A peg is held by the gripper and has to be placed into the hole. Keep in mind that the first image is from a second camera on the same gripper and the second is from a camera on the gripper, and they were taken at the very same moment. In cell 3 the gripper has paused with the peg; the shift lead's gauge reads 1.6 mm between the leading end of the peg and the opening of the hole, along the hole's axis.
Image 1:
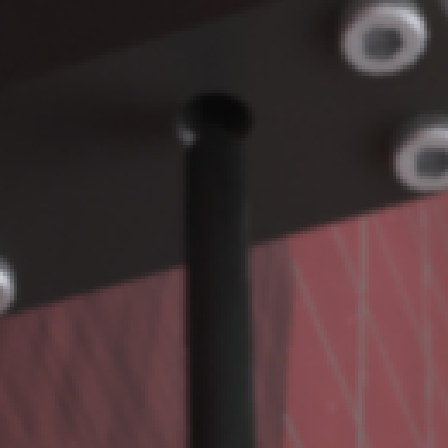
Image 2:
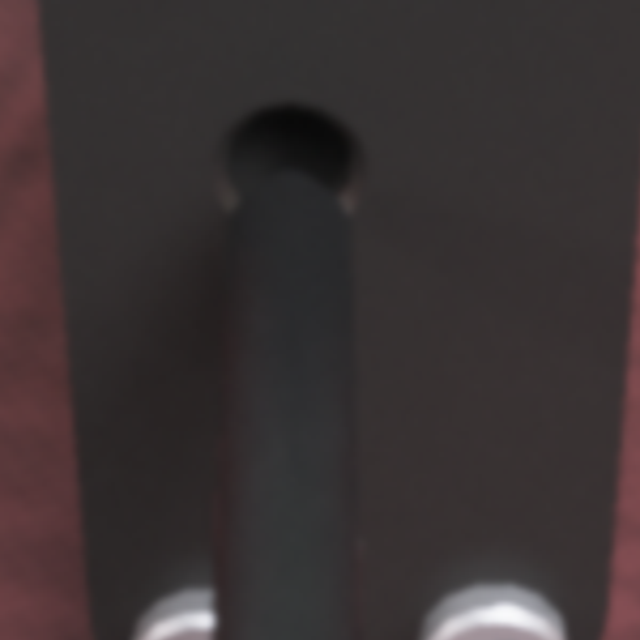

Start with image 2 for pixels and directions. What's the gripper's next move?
It's lined up and straight, so slide it straight in.
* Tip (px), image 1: (214, 134)
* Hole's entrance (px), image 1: (213, 121)
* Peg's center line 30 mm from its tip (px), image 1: (220, 407)
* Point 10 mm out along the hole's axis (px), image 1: (216, 203)
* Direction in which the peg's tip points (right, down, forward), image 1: [0.00, -0.64, 0.77]
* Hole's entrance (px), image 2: (289, 171)
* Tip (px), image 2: (289, 192)
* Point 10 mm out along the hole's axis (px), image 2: (290, 306)
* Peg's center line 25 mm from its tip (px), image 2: (286, 582)
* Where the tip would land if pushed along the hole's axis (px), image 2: (289, 171)
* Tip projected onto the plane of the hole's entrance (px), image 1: (213, 121)
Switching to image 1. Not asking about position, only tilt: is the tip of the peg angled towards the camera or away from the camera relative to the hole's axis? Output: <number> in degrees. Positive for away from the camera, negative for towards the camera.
1
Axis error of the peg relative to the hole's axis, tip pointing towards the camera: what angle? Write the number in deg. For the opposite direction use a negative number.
-1
